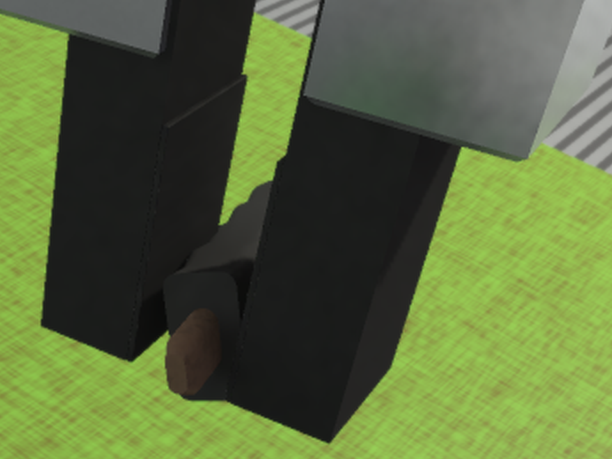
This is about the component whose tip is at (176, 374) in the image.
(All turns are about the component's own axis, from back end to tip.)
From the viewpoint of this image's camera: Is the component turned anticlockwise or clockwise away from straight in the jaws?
anticlockwise
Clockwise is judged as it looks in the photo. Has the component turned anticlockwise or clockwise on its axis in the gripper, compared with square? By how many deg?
anticlockwise, 20°
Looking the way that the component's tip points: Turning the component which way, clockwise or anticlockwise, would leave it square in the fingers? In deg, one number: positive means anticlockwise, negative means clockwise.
20
